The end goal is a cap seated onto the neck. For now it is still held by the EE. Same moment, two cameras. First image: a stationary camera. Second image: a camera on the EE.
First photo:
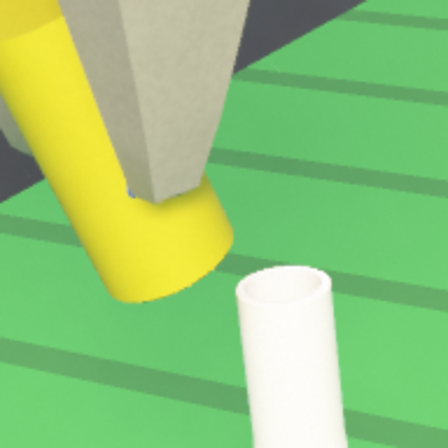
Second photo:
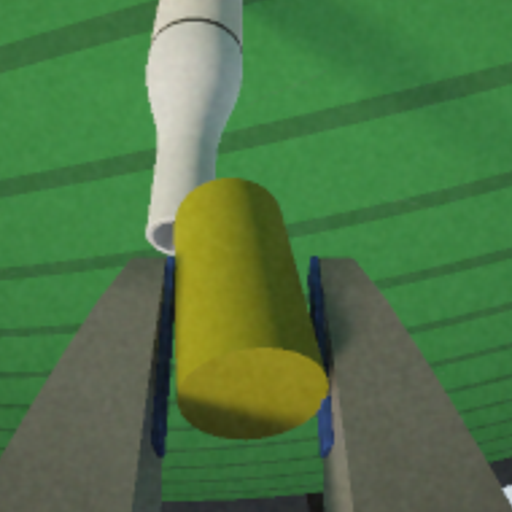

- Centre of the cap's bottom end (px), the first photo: (170, 261)
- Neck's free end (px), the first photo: (283, 284)
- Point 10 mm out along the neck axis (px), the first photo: (273, 196)
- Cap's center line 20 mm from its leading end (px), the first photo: (88, 101)
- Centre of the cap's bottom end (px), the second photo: (228, 222)
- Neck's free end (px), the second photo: (179, 237)
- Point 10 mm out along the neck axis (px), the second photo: (175, 292)
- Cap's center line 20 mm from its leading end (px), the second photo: (242, 321)
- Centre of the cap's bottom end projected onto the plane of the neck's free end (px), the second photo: (228, 202)
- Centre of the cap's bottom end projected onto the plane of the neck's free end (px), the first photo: (175, 292)
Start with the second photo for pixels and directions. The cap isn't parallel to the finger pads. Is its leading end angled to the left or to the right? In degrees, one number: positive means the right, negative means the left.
-6
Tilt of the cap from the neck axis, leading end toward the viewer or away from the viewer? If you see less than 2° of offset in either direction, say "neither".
Away
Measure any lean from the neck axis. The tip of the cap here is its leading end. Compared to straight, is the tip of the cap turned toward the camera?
No
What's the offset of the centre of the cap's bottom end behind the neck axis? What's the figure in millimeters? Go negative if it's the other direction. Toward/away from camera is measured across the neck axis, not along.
-9.4
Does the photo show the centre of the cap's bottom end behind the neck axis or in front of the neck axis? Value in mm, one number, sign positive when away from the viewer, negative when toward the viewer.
-9.4
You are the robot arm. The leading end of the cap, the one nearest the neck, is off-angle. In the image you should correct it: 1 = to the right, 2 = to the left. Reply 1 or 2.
1
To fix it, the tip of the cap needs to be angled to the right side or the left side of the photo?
It needs to be angled to the right side.
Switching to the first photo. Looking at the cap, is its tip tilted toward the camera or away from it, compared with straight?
away
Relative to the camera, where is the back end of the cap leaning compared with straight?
Toward the camera
